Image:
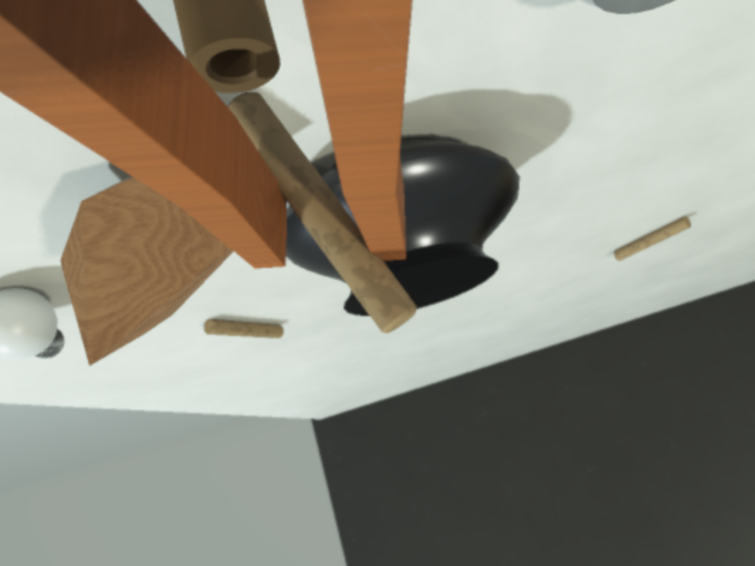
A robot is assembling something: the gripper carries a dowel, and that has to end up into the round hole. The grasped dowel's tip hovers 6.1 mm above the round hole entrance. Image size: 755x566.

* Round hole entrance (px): (235, 67)
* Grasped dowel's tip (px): (242, 104)
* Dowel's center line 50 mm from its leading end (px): (389, 305)
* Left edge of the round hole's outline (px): (210, 70)
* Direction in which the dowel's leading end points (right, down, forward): [-0.59, -0.80, 0.10]
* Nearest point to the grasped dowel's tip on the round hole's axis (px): (242, 94)
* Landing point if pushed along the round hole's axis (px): (235, 77)
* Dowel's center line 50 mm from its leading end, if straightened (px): (300, 342)
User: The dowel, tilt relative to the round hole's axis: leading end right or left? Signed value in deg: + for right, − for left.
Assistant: -21
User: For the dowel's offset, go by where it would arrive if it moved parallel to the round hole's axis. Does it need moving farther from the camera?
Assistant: No.
